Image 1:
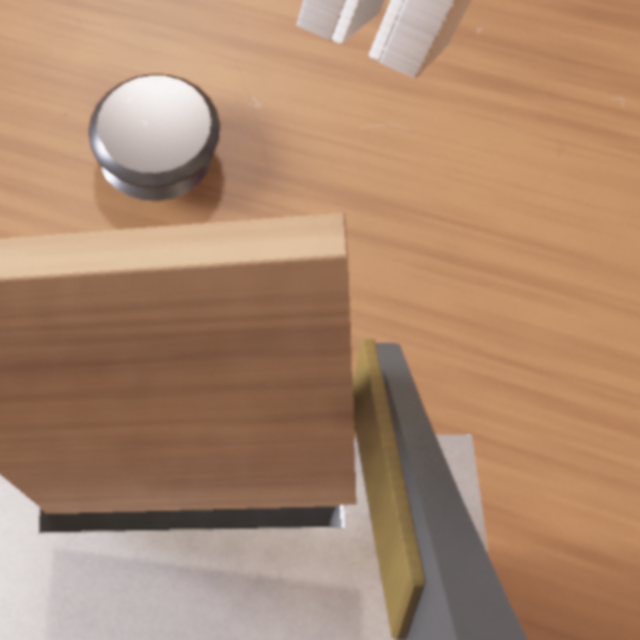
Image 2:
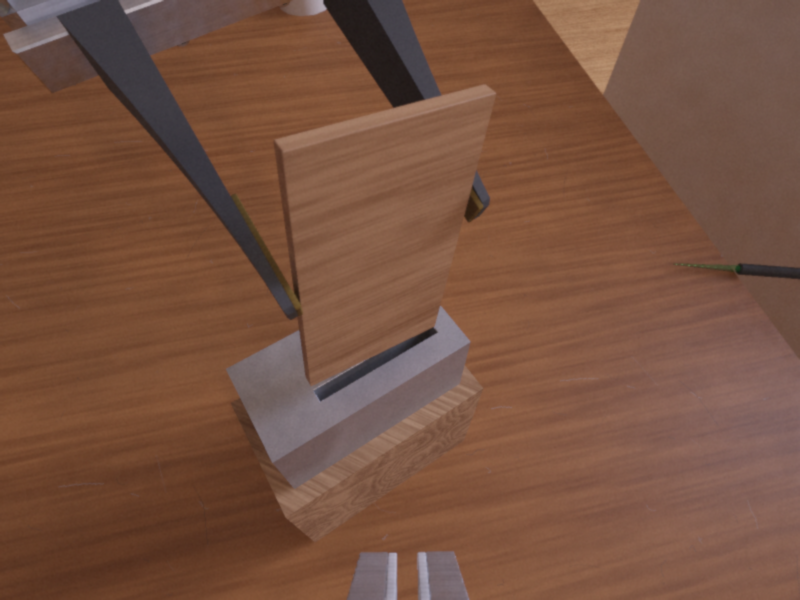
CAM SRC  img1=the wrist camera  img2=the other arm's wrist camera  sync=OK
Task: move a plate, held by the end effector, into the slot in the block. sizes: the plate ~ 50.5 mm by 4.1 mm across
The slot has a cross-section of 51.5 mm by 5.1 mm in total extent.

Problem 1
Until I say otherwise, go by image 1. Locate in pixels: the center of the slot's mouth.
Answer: (189, 514)

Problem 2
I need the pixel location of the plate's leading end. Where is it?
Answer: (197, 497)

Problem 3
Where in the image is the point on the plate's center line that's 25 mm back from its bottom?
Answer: (173, 456)

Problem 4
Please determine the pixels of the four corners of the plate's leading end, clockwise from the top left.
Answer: (47, 488), (355, 479), (357, 505), (46, 513)

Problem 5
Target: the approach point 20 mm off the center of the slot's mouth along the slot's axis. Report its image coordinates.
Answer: (185, 485)

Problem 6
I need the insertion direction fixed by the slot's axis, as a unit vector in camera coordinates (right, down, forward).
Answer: [0.09, 0.43, 0.90]

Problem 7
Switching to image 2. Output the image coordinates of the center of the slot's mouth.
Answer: (377, 360)

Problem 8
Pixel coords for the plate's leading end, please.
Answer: (373, 350)

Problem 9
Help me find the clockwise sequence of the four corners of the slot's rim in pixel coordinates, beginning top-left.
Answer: (313, 390), (430, 322), (437, 332), (320, 401)

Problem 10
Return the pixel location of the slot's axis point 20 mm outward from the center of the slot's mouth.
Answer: (375, 334)

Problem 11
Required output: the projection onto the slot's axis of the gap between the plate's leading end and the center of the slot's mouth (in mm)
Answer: 10.4

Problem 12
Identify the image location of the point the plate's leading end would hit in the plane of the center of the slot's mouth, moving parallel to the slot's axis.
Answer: (374, 363)

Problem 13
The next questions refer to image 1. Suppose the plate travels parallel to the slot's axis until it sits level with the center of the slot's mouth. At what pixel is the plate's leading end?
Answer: (198, 511)

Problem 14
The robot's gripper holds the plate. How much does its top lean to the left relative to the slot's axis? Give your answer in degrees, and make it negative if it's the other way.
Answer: 7

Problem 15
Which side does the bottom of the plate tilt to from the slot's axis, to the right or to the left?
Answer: Right

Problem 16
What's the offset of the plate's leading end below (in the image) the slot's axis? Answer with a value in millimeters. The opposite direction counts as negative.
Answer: -0.5

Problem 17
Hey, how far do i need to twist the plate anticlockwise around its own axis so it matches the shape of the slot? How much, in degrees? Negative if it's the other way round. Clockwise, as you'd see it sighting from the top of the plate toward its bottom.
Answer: 1

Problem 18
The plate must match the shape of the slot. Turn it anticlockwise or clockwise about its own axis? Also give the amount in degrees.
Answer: 1° anticlockwise

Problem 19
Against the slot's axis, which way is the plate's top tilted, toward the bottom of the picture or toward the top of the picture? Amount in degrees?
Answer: 1° down

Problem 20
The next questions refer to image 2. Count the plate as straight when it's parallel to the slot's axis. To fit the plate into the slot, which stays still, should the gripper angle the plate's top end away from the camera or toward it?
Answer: Angle the top end 4 degrees toward the camera.

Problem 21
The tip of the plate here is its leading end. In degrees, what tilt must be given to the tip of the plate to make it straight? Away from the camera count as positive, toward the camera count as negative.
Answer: +4°
